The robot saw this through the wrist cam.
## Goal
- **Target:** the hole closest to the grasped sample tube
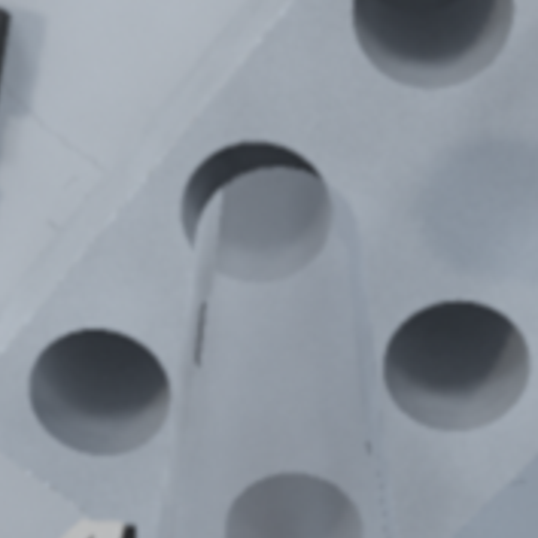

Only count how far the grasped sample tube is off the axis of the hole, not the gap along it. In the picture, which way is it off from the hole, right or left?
right
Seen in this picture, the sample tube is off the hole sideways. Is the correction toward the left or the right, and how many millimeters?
Toward the left, 3.8 mm
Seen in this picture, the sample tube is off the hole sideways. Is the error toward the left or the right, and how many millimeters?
Toward the right, 3.8 mm
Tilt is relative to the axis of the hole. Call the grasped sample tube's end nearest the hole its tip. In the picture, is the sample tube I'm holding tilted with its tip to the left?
Yes
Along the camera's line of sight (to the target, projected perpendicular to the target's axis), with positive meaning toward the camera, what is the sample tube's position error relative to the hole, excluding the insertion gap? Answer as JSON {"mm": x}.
{"mm": 7.4}
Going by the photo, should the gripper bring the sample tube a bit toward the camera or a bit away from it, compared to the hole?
A bit away from the camera, 7.4 mm.
